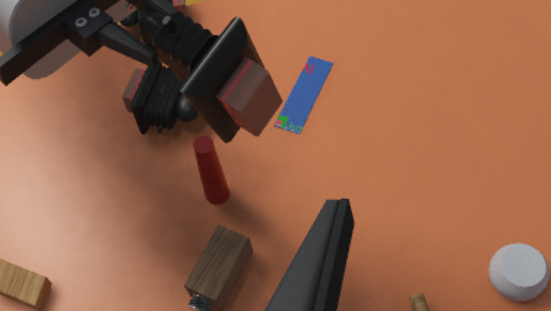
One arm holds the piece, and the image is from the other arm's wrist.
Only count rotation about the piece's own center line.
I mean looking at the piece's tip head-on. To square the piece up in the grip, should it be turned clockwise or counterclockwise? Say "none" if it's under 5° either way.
Clockwise
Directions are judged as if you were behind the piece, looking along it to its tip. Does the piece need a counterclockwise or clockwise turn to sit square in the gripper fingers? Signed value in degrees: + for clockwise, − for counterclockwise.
-21
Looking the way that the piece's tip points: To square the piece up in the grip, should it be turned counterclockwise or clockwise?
Counterclockwise
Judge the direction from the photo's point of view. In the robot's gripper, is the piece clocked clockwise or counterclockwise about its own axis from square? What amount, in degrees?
21° counterclockwise
